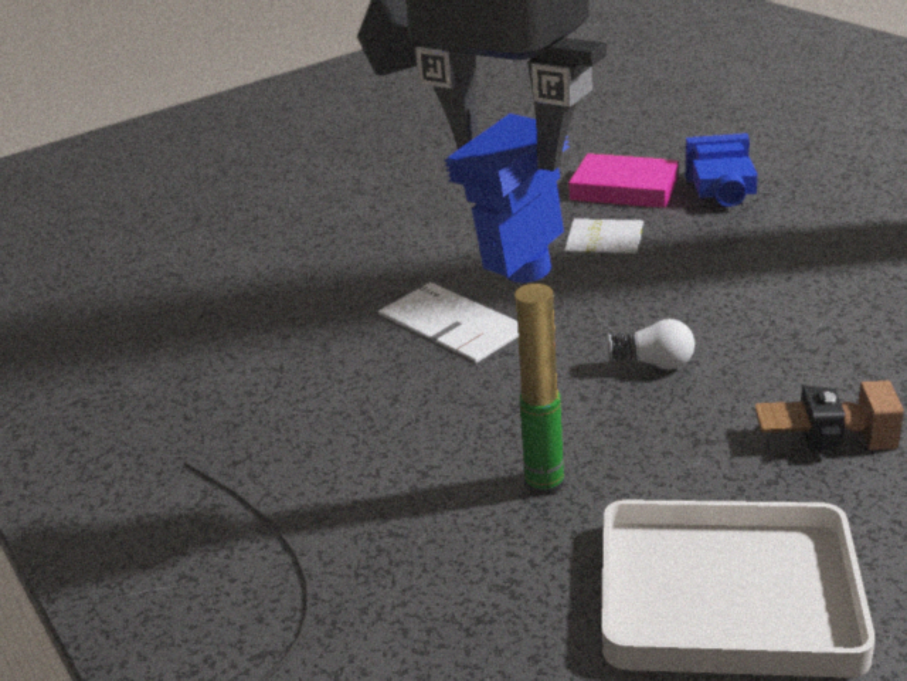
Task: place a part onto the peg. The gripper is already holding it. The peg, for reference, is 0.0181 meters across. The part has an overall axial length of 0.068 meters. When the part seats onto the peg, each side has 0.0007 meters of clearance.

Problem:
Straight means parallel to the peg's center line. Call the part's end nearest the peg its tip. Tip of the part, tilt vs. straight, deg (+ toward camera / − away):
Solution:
-4°
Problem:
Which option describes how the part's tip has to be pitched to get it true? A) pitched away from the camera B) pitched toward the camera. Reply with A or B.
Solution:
B
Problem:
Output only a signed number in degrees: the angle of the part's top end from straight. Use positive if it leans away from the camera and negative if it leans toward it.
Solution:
-4
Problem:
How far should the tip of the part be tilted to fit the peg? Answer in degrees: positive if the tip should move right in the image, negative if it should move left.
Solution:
-6°
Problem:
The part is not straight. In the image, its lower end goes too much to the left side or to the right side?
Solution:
right
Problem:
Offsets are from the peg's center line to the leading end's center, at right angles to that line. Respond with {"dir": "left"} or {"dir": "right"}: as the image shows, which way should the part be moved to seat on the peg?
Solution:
{"dir": "right"}
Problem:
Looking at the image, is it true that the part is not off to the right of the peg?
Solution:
Yes
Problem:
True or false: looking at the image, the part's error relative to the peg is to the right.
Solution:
False
